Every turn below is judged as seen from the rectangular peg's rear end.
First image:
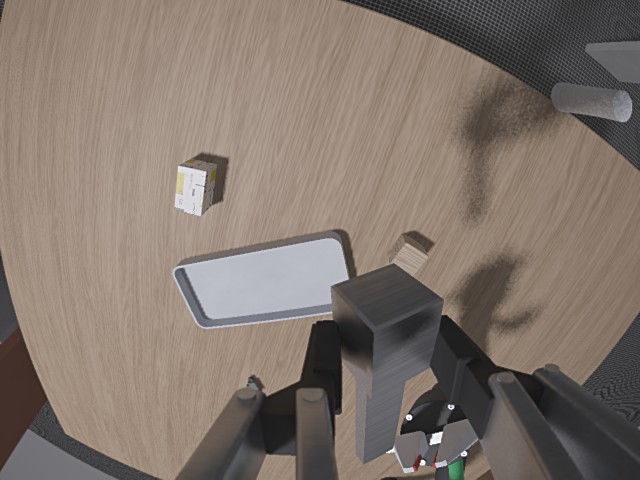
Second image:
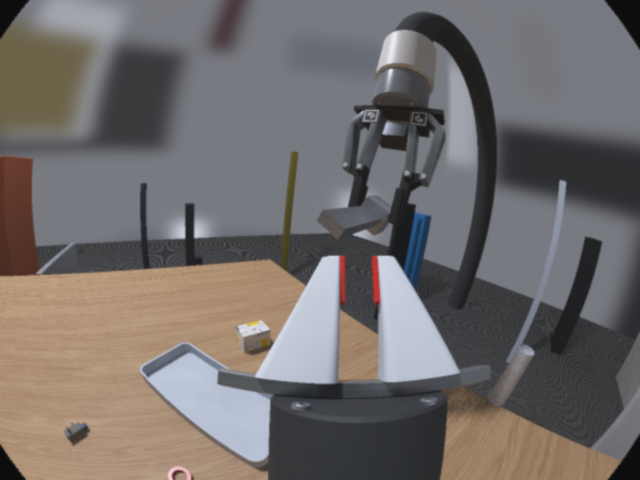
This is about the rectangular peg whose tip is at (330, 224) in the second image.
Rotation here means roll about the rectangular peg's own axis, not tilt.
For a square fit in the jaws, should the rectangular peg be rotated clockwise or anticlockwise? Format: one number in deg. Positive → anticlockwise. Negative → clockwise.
-26

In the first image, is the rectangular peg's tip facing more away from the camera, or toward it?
Away

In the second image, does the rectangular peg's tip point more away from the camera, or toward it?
Toward
